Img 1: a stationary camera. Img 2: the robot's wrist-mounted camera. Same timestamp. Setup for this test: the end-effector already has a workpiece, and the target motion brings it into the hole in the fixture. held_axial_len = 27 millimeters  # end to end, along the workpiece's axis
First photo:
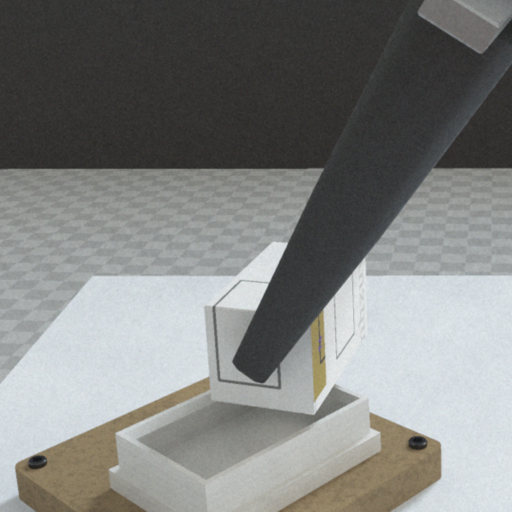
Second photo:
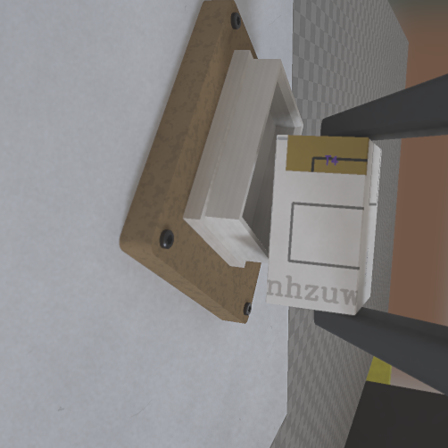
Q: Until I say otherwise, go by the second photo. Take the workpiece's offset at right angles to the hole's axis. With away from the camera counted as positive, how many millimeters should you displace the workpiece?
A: 8.3 mm
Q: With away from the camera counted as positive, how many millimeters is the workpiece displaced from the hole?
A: -8.3 mm
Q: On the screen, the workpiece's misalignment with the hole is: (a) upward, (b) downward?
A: (b) downward
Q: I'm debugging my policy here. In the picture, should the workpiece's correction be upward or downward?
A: Upward
